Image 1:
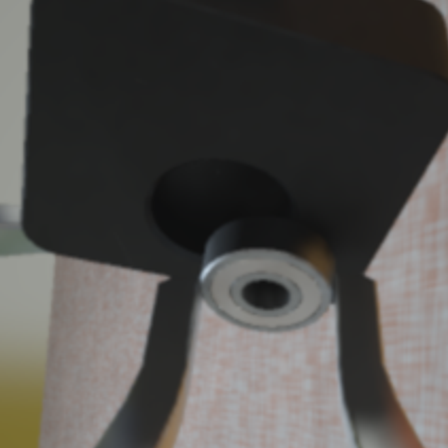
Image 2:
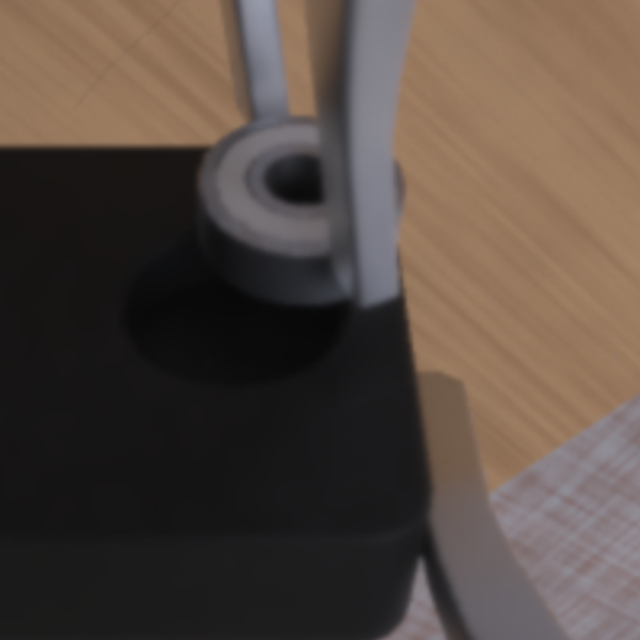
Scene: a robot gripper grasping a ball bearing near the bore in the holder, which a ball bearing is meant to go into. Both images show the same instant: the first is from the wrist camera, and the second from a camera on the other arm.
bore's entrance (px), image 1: [222, 217]
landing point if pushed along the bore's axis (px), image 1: [270, 257]
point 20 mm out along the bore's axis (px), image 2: [235, 113]
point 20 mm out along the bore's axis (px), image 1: [212, 333]
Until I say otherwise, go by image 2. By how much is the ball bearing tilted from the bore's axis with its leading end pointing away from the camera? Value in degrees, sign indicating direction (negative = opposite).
+4
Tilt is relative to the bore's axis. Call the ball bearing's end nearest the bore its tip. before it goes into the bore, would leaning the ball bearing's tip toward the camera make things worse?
no
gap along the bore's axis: 0.8 mm
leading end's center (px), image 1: [270, 261]
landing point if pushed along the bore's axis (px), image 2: [297, 237]
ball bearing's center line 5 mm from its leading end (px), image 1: [266, 287]
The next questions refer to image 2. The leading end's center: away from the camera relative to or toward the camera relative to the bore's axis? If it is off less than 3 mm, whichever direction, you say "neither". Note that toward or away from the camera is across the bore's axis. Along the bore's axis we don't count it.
away
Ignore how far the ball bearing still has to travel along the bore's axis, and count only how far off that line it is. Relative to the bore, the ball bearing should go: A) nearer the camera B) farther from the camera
A
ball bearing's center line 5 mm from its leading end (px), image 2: [301, 191]
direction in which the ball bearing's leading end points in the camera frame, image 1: [0.06, -0.80, 0.60]
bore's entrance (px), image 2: [233, 300]
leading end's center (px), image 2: [297, 231]
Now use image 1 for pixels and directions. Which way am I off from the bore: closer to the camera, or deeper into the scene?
Deeper into the scene.
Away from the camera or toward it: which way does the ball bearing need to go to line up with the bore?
toward
